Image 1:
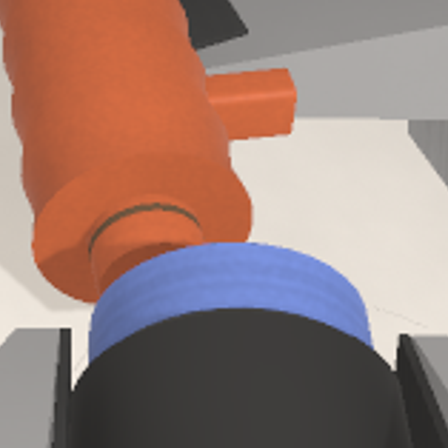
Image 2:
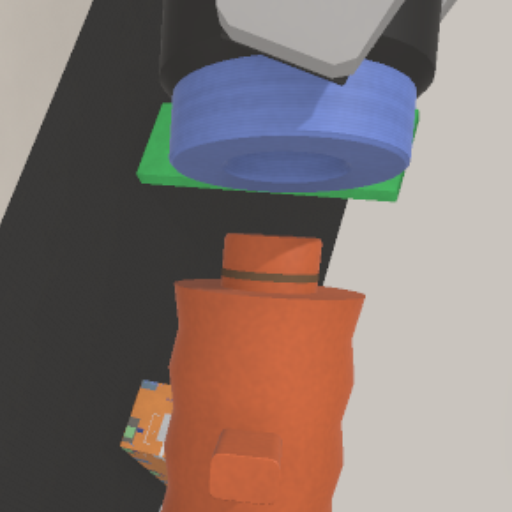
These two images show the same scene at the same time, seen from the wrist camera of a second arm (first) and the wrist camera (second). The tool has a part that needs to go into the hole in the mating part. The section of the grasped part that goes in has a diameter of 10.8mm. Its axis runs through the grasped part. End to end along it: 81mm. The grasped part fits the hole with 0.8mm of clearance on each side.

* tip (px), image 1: (154, 281)
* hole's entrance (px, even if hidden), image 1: (227, 328)
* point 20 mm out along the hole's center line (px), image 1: (213, 164)
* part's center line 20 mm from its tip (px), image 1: (118, 134)
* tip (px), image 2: (273, 235)
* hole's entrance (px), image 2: (285, 168)
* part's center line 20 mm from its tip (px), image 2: (256, 408)
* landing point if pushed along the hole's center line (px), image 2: (277, 181)
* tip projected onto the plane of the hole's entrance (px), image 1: (156, 333)

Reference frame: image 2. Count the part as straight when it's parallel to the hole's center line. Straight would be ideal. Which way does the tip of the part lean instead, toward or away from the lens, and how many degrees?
Toward the lens, 10°

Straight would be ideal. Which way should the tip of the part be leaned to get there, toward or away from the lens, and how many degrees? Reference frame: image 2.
Away from the lens, 10°

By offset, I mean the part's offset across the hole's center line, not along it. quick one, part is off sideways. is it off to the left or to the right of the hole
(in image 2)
to the left

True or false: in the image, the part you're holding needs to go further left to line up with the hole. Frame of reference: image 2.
False

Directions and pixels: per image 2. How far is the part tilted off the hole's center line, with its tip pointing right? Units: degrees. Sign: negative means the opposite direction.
1

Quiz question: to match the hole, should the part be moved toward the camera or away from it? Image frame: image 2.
Toward it

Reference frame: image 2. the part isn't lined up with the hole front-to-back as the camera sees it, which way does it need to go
forward, toward the camera

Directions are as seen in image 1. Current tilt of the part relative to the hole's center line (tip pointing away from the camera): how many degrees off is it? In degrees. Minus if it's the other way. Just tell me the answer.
-1
